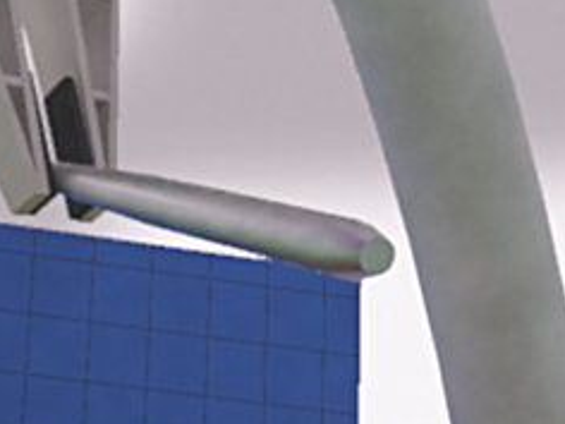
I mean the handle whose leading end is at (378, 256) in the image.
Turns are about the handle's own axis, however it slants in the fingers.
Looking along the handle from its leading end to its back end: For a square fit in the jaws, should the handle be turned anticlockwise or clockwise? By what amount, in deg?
anticlockwise, 9°
